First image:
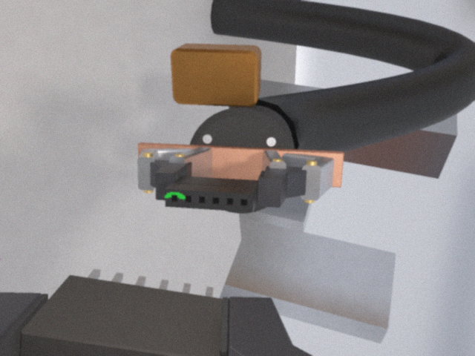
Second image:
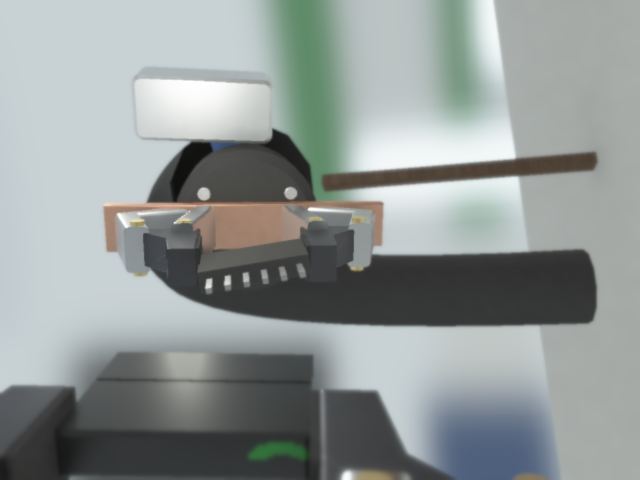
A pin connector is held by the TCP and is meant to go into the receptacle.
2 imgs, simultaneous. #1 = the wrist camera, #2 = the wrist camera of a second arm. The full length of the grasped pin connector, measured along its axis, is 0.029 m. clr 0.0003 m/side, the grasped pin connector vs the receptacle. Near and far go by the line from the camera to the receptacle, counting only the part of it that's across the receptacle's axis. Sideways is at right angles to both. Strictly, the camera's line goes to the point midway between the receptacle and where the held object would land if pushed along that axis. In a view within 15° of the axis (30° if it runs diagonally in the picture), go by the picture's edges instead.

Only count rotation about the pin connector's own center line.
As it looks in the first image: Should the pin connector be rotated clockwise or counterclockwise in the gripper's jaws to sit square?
Counterclockwise

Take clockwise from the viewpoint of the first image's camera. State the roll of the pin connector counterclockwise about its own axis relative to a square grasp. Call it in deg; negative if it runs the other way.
-8

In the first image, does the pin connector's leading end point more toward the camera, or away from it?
Away
